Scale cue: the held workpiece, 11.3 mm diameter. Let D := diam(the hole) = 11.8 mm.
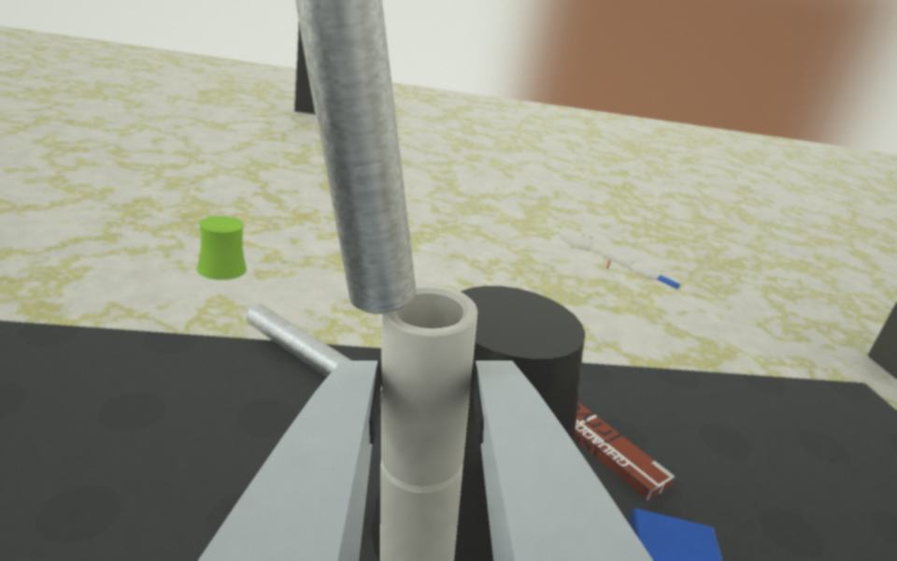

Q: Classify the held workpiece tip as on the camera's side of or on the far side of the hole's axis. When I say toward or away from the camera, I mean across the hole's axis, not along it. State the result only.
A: camera's side

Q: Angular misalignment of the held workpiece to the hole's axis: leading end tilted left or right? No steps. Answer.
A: right

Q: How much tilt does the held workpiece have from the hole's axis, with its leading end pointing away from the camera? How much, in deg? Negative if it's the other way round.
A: 1

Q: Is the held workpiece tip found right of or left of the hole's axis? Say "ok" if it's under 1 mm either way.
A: left

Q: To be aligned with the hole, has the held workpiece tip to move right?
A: yes
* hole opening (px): [430, 307]
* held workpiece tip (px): [383, 299]
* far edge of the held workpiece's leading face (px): [384, 286]
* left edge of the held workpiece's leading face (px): [357, 301]
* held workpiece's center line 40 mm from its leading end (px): [347, 53]
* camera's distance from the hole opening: 10.9 cm
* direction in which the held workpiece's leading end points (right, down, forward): [0.07, 0.86, 0.51]
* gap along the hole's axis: 1.8 mm
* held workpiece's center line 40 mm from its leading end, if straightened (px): [386, 51]
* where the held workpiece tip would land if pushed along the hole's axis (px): [383, 308]
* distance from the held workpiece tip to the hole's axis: 8.0 mm
